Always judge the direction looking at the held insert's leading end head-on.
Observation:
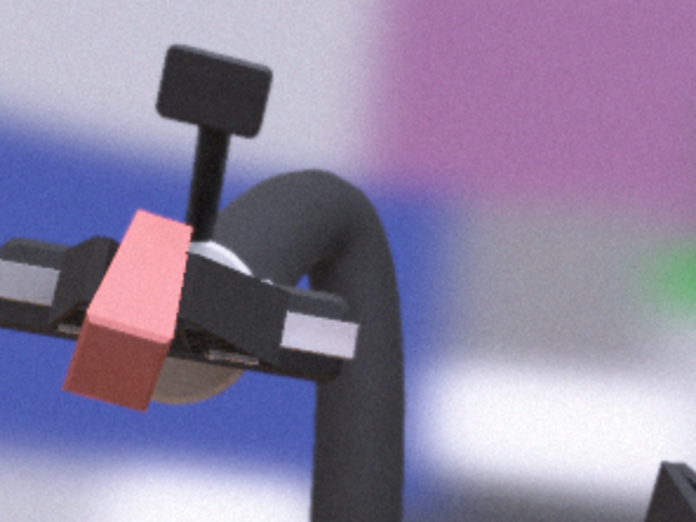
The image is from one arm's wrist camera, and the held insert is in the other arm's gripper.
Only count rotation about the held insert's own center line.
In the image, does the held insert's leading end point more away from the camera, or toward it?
toward
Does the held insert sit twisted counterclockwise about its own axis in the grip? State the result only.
no
